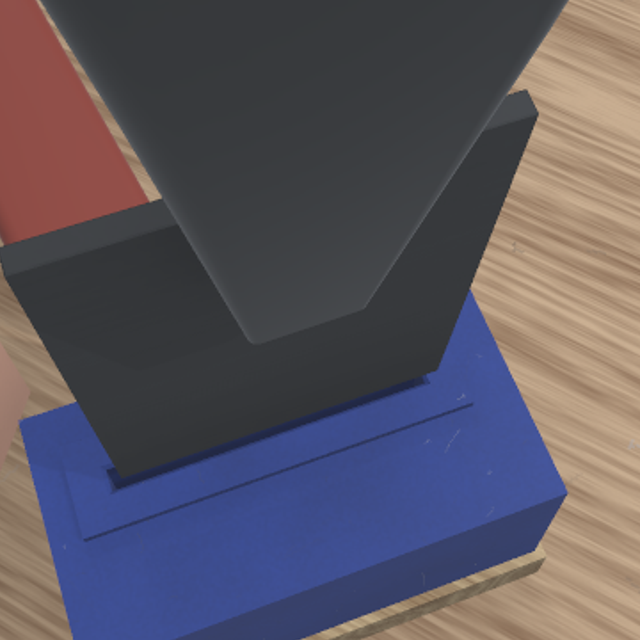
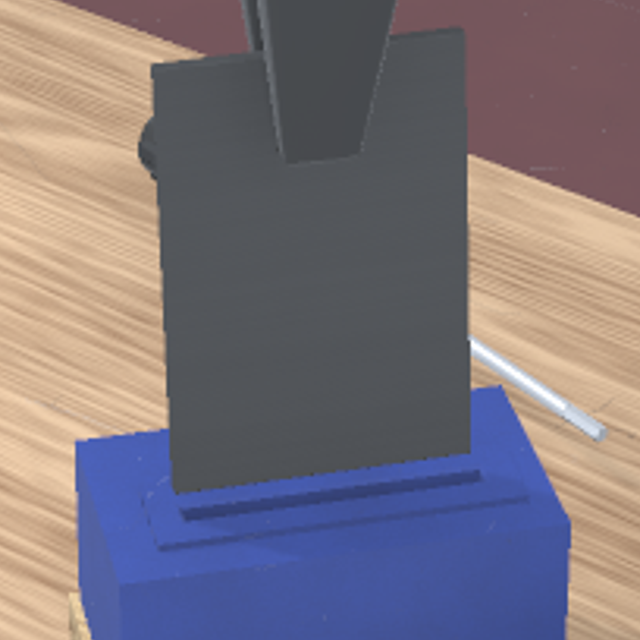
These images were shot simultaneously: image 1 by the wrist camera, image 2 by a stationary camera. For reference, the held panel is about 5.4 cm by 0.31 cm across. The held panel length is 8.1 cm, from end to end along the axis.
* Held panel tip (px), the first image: (280, 414)
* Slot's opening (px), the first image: (268, 424)
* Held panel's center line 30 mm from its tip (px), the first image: (279, 353)
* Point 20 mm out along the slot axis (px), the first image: (261, 376)
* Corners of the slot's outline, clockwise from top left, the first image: (105, 468), (416, 362), (425, 381), (111, 490)
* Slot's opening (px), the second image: (334, 492)
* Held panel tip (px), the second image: (321, 470)
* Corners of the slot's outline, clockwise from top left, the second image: (181, 506), (479, 466), (485, 479), (185, 519)
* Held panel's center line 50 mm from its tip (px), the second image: (314, 215)
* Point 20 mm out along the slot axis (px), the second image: (334, 399)
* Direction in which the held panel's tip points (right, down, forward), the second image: [0.05, 0.93, 0.37]
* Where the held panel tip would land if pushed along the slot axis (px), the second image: (321, 491)
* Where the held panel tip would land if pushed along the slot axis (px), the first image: (281, 425)
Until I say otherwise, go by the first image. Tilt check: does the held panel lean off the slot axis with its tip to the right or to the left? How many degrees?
Left, 2°
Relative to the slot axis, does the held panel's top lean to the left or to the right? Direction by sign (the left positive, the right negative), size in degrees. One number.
-2
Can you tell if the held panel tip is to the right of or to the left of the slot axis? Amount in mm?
Right, 2.2 mm
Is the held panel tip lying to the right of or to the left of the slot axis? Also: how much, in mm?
Right, 2.2 mm
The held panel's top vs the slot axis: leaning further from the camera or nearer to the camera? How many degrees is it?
Nearer, 6°
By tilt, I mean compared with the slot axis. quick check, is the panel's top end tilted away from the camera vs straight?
no
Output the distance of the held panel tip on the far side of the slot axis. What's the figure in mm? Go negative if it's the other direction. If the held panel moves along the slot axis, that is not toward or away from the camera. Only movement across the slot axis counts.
-0.5
